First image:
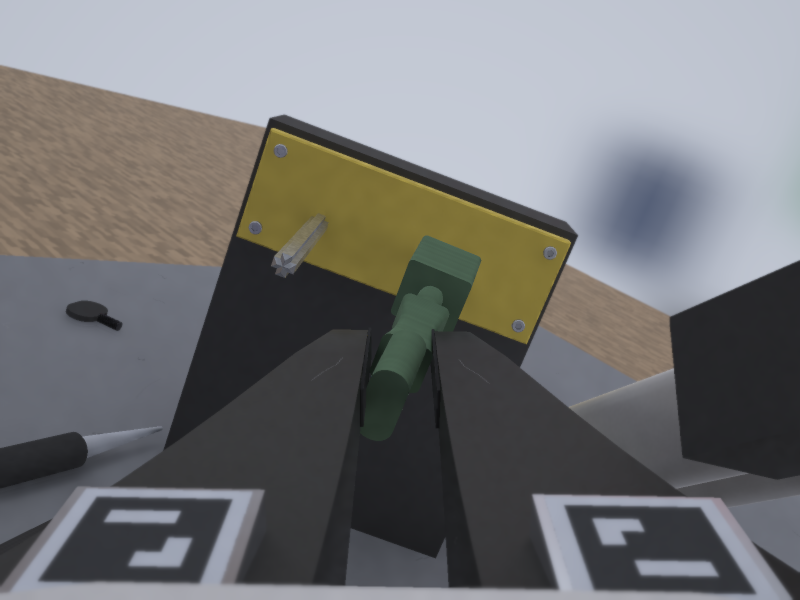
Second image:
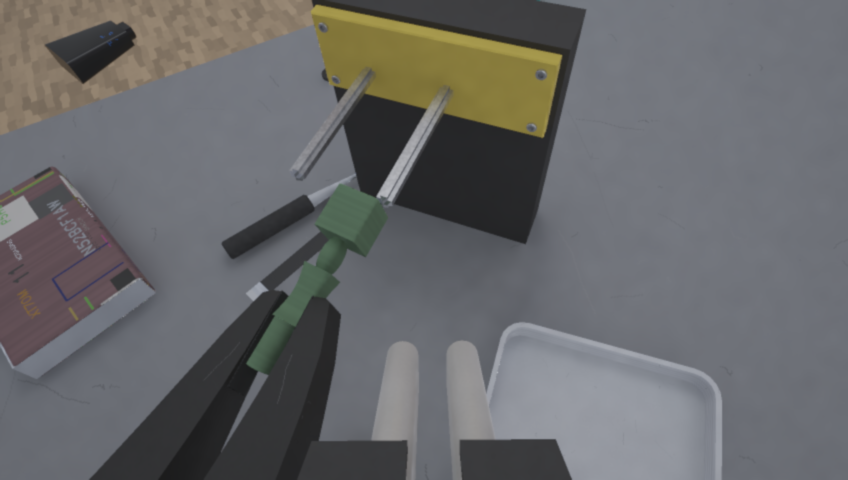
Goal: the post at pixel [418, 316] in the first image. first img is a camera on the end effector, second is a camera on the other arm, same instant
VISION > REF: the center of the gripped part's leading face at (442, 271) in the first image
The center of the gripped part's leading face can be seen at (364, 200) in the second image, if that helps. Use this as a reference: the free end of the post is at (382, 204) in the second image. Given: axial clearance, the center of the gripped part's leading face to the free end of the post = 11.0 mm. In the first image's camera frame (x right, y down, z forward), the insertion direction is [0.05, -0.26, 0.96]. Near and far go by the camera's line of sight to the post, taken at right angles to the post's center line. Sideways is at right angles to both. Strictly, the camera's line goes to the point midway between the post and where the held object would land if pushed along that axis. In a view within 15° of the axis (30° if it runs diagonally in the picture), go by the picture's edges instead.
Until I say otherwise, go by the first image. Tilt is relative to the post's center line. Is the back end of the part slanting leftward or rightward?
It slants leftward.
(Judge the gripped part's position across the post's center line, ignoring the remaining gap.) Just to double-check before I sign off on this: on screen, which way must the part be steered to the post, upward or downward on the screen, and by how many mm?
Downward, 15 mm
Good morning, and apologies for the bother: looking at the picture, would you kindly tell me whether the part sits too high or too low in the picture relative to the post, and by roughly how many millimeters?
Too high, by 15 mm
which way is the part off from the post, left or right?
right
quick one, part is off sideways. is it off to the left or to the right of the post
to the right
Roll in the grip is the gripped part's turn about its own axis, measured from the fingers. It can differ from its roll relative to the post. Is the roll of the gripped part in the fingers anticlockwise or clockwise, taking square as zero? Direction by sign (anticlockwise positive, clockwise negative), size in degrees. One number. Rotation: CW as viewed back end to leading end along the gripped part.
-18
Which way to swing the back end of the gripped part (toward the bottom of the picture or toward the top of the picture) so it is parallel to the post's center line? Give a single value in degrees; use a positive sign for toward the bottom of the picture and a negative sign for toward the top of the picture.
-10
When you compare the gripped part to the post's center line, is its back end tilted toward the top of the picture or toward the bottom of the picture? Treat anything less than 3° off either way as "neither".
down
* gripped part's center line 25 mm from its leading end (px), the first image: (421, 317)
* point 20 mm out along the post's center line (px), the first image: (415, 340)
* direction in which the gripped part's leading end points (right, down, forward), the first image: [0.23, -0.42, 0.88]
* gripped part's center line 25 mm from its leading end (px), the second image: (325, 266)
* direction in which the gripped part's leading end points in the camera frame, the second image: [0.46, -0.85, 0.26]
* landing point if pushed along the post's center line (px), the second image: (379, 176)
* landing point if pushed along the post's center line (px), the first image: (442, 261)
